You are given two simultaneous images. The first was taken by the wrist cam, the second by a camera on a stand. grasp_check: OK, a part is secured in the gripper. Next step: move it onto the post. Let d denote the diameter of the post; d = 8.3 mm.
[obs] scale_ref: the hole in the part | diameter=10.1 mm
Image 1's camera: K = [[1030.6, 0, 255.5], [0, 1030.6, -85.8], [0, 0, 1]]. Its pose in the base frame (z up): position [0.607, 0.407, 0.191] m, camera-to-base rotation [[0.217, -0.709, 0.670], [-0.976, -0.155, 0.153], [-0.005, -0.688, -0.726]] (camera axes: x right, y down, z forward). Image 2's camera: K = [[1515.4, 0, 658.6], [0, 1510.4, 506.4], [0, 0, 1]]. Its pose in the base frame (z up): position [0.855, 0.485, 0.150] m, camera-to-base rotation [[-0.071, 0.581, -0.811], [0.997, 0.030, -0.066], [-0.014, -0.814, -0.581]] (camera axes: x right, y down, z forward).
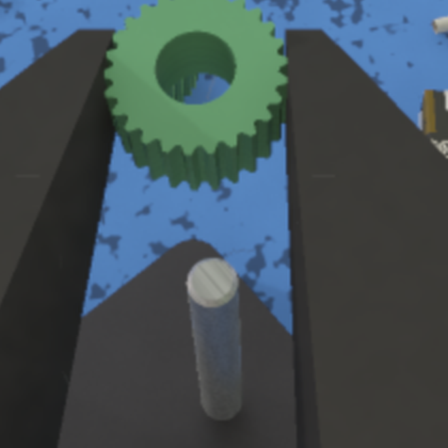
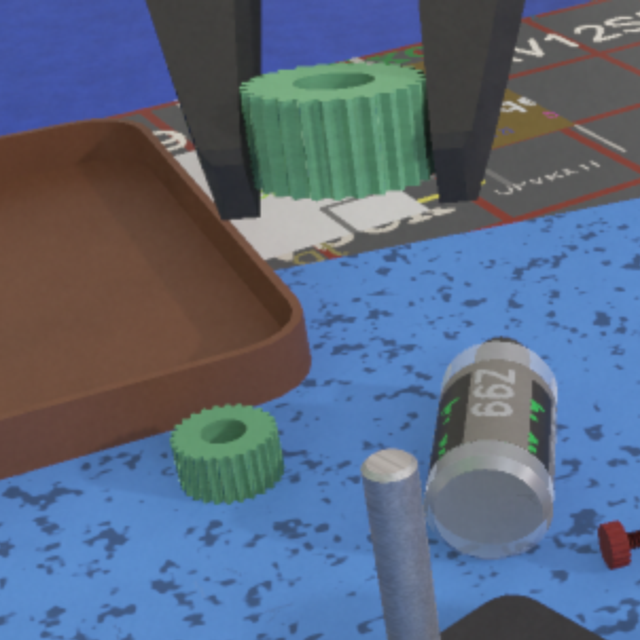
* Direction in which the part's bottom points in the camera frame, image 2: [0.03, 0.89, 0.46]
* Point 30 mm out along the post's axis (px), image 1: x=204, y=188
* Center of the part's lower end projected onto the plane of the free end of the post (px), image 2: x=388, y=473
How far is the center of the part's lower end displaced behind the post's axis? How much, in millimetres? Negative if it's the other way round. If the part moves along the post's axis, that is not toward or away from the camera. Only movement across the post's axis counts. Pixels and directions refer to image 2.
-3.3
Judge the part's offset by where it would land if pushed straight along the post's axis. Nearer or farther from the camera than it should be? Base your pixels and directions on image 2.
nearer
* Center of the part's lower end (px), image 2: x=345, y=175
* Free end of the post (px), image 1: x=212, y=280
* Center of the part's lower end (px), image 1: x=200, y=107
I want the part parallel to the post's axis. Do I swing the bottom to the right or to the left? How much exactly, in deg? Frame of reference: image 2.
Right, 1°
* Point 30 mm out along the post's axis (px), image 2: x=362, y=275
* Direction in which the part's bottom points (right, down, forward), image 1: [0.01, 0.58, 0.81]
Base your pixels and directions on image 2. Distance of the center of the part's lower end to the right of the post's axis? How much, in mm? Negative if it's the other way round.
-0.3
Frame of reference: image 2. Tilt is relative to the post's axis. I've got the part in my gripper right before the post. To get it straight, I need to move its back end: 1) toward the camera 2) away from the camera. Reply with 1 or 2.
1
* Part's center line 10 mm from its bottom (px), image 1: x=196, y=73
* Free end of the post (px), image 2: x=388, y=461
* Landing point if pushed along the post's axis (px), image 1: x=213, y=260
